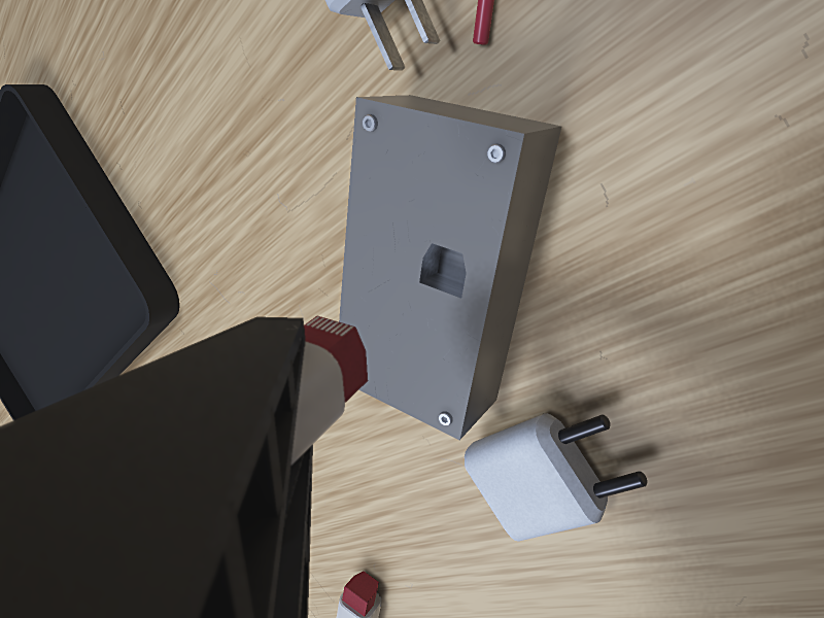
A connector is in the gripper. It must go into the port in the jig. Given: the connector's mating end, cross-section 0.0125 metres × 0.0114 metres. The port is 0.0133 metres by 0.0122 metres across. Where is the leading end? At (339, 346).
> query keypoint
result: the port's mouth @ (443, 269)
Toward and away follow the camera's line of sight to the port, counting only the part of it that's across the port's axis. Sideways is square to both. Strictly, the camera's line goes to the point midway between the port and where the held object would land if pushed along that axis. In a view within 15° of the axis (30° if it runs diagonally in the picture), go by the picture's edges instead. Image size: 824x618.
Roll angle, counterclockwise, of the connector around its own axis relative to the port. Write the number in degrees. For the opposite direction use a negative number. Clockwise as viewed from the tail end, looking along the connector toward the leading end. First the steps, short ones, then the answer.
Across its leading end, its midline runs from (313, 338) to (367, 355)
Matched to the port, that would run from (313, 335) to (367, 357)
So it's rolled about 6° counterclockwise
So: 6
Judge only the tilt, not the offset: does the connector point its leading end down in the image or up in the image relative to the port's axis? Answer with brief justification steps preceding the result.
Leading end at (339, 346)
10 mm back along its center line: (306, 374)
If it were straight, that would be at (303, 367)
The difference has a component of 6.8 px down in the image
At about 5.69 px/mm, that's 6.8 / 5.69 = 1.2 mm
Its tail end leans asin(1.2 / 10) = 7° that way, so its leading end points up in the image
So: up
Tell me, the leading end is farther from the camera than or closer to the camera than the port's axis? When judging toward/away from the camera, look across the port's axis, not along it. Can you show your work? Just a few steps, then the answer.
Leading end at (339, 346), port at (443, 269)
Gap along the axis ≈ 50.5 mm
Pushed straight in, it lands at (462, 273)
Its miss has a component of 14.2 px closer to the camera
Scale that way ≈ 3.21 px/mm
Offset = 14.2 / 3.21 = 4.4 mm
So: closer
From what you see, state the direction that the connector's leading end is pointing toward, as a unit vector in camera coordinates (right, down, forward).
[0.49, -0.44, 0.76]
